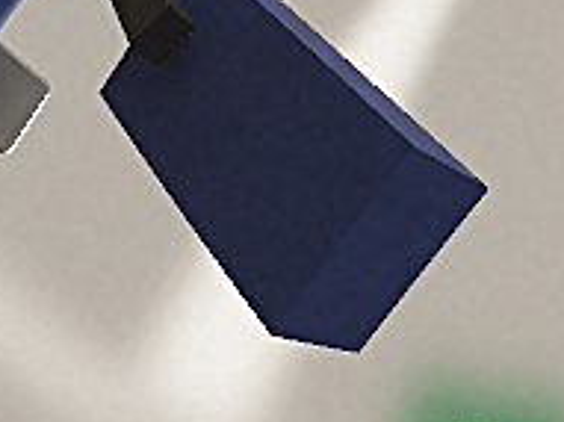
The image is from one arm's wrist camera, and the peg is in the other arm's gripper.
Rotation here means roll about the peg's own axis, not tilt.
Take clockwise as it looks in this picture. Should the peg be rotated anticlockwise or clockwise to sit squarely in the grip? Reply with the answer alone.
Clockwise
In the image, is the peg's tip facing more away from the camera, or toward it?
Toward
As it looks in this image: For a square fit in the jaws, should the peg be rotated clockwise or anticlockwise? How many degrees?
11° clockwise
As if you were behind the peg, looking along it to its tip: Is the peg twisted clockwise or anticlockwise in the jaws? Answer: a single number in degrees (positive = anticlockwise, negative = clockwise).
-11
